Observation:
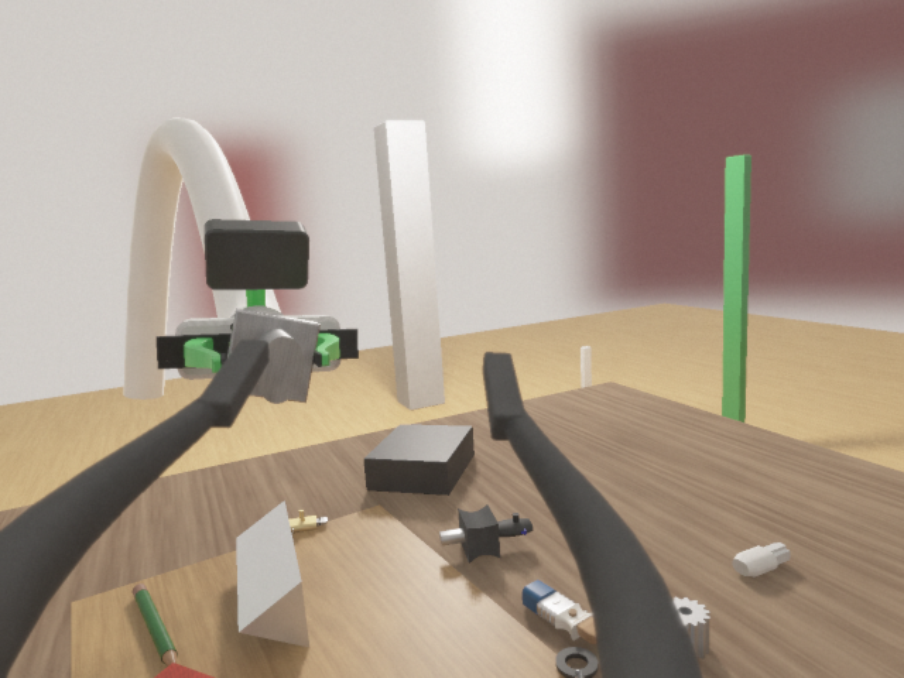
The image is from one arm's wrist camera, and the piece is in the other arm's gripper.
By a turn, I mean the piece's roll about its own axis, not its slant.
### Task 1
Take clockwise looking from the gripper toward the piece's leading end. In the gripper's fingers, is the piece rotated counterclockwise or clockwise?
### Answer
Counterclockwise
